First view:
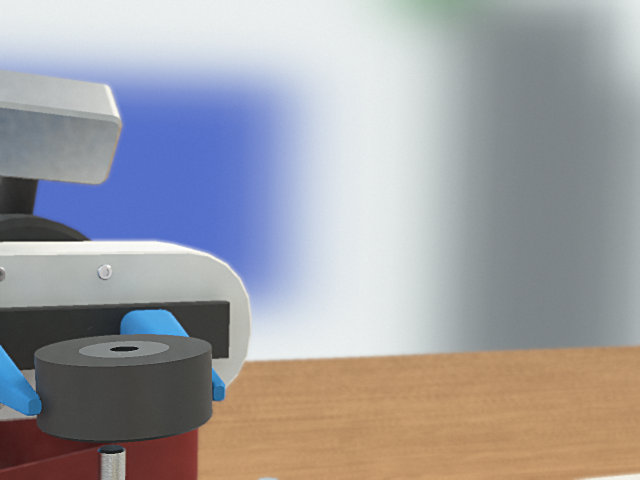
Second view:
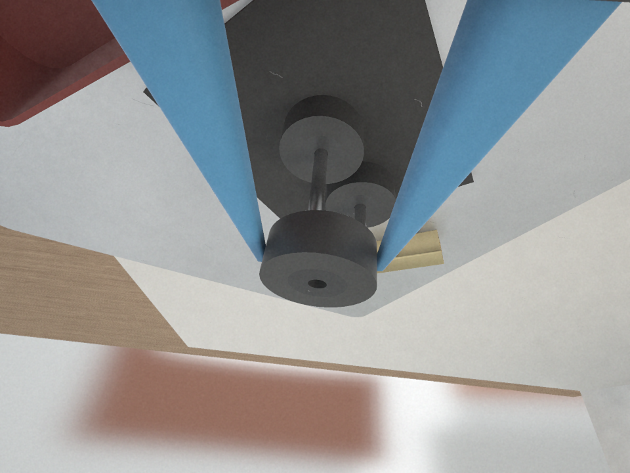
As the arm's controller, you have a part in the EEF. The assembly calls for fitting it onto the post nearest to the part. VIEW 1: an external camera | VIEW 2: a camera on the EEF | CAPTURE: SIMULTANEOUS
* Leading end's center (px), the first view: [126, 420]
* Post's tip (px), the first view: [111, 447]
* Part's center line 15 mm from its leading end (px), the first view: [124, 359]
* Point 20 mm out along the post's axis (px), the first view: [112, 366]
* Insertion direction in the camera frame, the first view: [-0.03, 1.00, 0.07]
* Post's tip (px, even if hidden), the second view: [313, 232]
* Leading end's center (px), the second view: [322, 243]
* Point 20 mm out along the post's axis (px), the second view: [309, 275]
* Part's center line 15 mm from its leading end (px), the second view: [318, 277]
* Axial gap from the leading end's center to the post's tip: 6.2 mm
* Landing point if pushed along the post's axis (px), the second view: [323, 231]
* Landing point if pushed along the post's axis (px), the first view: [125, 444]

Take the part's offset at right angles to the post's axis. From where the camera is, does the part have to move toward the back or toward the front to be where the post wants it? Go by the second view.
back

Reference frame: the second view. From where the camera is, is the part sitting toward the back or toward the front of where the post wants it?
front

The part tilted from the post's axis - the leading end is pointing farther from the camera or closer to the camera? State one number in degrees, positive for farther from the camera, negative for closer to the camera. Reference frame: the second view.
0

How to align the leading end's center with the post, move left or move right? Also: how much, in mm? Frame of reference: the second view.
Left, 3.8 mm

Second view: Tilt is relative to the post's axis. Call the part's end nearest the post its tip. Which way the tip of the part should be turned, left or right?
It should be turned to the left.

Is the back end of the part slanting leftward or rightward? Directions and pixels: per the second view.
It slants leftward.
